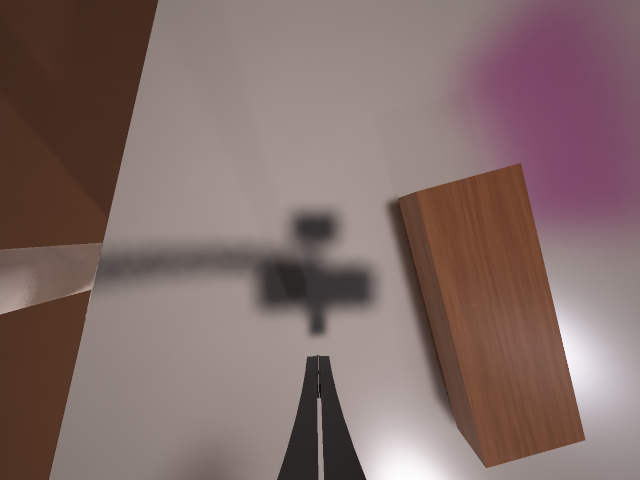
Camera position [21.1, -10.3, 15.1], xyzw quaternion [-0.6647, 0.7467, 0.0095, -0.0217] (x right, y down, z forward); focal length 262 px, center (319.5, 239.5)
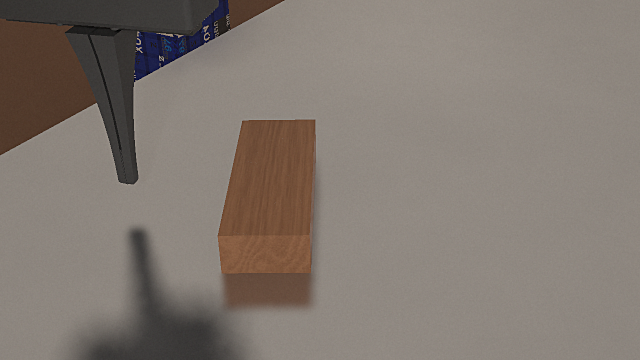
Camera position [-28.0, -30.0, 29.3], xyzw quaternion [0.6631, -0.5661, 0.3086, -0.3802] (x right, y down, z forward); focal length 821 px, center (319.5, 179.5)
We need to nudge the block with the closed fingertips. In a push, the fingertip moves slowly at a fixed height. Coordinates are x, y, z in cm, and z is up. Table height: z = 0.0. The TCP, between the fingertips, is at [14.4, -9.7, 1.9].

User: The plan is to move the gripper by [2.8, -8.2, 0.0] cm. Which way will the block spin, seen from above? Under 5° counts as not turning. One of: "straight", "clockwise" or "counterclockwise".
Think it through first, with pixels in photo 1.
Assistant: The push goes from [318, 360] to [469, 288].
In photo 1, it goes mostly right.
The center of mass is at [485, 310]. Projected to the push's height, it's at [492, 314].
The push's line passes above the center of mass.
Pushing right, above the center of mass, turns it clockwise.
Answer: clockwise
